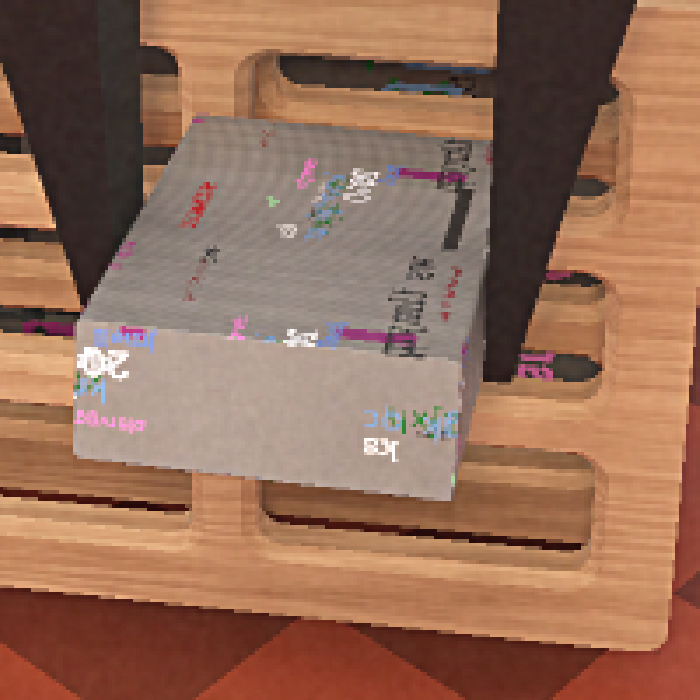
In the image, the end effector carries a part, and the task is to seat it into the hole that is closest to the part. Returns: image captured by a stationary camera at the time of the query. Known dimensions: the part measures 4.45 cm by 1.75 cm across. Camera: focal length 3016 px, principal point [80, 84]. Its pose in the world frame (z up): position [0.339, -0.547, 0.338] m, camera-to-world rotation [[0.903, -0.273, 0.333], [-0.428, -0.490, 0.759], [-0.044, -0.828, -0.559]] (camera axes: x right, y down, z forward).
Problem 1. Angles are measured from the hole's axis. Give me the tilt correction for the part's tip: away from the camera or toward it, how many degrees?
Toward the camera, 15°
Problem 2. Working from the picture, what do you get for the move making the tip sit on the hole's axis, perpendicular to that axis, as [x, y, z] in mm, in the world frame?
[8.2, -6.0, 4.0]
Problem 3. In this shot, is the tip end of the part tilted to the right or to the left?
It's tilted to the right.
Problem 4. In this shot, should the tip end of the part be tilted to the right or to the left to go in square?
It should be tilted to the left.
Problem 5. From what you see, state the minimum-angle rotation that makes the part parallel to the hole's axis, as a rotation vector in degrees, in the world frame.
[12, -9, 2]
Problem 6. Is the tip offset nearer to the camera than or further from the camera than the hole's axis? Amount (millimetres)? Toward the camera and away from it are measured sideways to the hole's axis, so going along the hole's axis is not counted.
further, 5 mm
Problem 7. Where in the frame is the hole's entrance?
[431, 143]
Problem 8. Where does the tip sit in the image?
[351, 187]
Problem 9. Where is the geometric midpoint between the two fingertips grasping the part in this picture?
[309, 322]
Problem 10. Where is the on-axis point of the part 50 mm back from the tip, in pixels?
[294, 330]
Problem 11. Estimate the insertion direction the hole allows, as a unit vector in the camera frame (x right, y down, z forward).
[0.19, -0.56, 0.81]
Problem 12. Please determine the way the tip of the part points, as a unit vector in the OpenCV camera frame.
[0.22, -0.32, 0.92]
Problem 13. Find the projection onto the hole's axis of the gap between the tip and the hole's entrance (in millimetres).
6 mm
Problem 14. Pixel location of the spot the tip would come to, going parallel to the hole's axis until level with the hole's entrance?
[357, 162]
